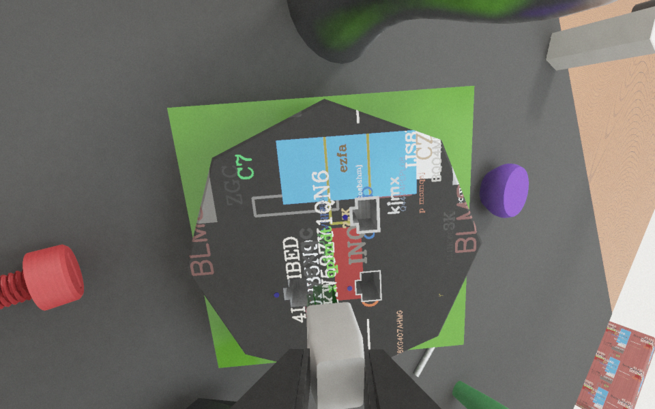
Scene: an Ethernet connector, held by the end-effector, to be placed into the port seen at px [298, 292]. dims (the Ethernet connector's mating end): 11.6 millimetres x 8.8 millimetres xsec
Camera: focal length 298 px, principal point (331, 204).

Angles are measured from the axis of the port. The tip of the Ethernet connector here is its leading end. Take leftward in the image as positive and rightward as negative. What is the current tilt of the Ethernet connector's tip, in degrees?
6°

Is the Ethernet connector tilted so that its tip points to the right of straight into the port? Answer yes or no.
no

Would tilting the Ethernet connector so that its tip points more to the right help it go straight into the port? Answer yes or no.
yes

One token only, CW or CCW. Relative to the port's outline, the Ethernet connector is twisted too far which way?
CW

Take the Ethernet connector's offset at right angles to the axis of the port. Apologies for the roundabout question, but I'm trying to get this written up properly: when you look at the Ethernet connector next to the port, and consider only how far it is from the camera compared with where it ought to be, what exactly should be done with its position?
Move it farther from the camera

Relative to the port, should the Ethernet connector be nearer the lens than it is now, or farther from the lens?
Farther

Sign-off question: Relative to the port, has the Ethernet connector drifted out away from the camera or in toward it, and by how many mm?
In toward the camera, 5.7 mm

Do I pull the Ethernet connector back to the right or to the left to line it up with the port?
left
